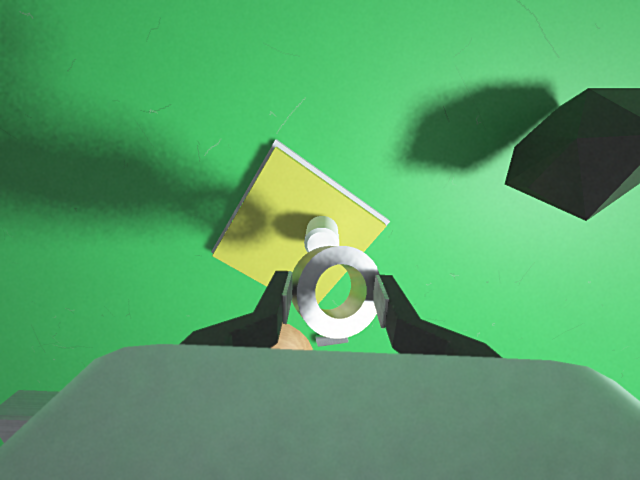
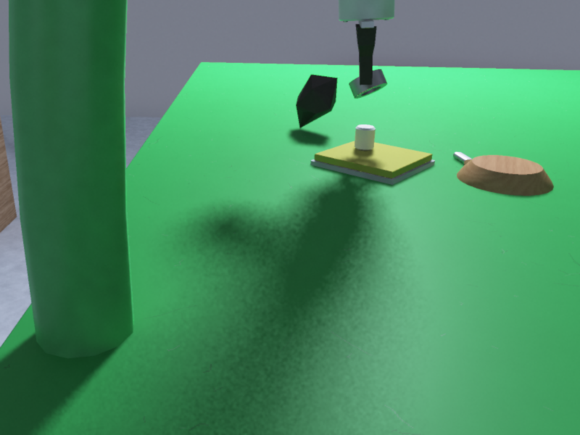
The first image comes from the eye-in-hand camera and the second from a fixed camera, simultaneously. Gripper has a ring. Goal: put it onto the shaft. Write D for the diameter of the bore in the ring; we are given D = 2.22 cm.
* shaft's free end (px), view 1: x=321, y=245
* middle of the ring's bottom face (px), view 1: x=328, y=285
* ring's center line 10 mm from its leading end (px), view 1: x=336, y=289
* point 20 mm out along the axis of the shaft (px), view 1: x=320, y=262
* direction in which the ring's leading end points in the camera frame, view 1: [-0.29, 0.02, 0.96]
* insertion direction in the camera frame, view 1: [0.03, -0.42, 0.91]
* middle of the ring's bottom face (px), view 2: x=371, y=91
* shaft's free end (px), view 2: x=365, y=126
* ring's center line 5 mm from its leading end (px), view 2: x=369, y=86
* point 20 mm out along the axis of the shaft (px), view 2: x=367, y=107
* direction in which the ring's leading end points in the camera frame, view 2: [0.38, 0.93, 0.01]
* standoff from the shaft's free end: 36.2 mm
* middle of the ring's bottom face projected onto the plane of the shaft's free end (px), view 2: x=368, y=125
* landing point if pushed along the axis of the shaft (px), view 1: x=328, y=249
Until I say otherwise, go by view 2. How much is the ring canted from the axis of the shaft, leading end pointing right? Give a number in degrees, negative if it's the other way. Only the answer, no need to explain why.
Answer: 26
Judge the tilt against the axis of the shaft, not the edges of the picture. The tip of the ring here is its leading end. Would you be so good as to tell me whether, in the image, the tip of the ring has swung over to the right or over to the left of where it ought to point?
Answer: It has swung 26° over to the right.
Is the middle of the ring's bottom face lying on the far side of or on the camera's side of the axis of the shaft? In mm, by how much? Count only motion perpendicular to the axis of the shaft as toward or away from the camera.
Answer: 4.5 mm to the far side
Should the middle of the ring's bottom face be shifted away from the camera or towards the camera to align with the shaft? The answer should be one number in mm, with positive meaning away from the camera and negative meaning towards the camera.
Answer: -4.5
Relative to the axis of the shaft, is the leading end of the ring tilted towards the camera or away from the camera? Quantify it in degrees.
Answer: 18° towards
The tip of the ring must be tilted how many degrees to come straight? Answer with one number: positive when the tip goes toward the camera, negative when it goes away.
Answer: -18°
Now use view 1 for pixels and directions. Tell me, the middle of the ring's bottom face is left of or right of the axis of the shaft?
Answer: right
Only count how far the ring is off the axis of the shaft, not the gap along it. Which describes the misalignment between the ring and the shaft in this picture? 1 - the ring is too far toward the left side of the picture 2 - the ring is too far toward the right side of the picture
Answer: 2
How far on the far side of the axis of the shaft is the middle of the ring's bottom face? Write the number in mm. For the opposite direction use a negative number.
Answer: 2.9
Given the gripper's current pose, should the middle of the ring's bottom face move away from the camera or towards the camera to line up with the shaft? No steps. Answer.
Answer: towards
